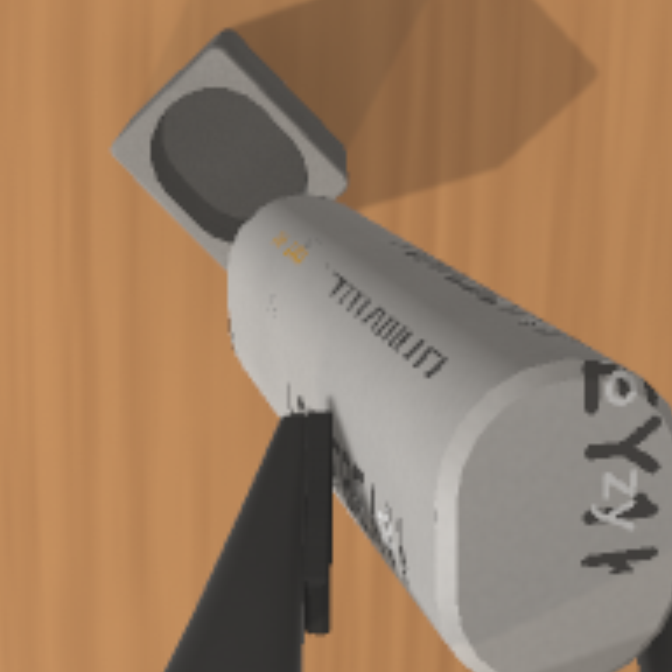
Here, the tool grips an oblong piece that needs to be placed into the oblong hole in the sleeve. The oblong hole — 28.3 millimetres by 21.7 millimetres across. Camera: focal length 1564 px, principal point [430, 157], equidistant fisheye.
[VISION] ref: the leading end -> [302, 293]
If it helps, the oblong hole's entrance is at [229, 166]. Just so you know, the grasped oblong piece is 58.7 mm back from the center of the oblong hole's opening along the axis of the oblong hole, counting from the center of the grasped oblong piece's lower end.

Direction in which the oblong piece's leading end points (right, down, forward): [-0.28, -0.10, 0.95]
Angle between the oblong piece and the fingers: 32°
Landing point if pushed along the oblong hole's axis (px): [306, 199]

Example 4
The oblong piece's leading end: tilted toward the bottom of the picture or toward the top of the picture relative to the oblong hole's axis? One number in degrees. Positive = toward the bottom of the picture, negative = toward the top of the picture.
+4

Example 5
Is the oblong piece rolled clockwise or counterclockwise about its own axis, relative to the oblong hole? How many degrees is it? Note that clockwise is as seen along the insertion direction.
Clockwise, 43°

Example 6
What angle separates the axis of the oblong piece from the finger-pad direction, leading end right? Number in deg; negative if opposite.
-14

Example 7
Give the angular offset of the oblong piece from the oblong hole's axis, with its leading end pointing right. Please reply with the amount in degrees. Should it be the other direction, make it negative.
-12

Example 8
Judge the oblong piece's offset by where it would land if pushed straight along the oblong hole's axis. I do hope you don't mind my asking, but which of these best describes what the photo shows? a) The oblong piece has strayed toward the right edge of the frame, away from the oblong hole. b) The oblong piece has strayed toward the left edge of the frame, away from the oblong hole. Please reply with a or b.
a

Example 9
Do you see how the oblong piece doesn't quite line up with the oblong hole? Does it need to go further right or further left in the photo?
It needs to go further left.

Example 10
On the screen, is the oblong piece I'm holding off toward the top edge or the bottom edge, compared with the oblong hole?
bottom
